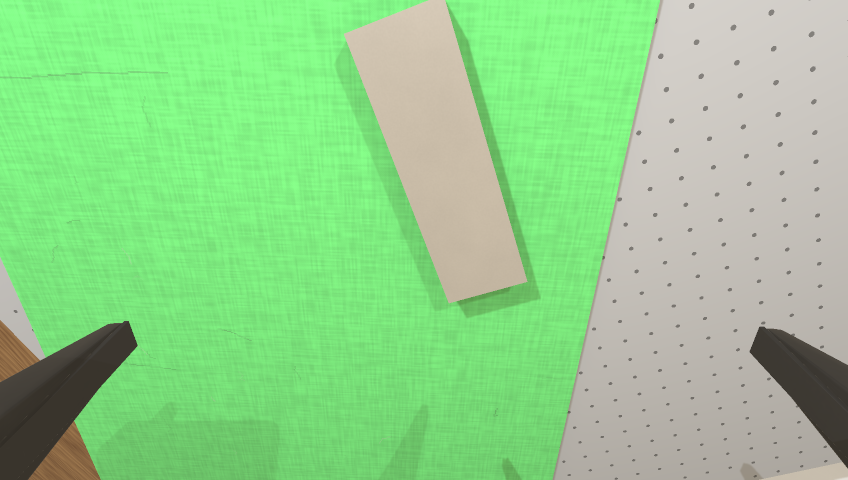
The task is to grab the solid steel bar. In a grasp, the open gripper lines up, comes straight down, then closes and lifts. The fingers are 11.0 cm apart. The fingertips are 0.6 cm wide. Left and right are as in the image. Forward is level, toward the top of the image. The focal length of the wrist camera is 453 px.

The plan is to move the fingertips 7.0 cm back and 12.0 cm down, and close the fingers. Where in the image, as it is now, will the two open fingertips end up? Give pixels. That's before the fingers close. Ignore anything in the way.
(322, 292) and (549, 294)

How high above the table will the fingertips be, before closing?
0.8 cm

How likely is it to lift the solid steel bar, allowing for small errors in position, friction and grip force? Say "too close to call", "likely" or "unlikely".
unlikely

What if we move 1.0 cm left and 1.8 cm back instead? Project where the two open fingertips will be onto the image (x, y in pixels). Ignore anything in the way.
(111, 404) and (671, 412)

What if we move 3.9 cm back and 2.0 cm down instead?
(222, 405) and (654, 411)

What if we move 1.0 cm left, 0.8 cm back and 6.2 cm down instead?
(229, 229) and (585, 230)

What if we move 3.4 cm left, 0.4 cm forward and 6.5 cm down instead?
(150, 187) and (508, 187)

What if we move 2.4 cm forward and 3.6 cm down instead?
(199, 148) and (687, 147)

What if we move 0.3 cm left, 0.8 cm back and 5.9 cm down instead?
(248, 233) and (610, 234)

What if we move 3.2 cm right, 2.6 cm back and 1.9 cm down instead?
(341, 372) and (809, 377)
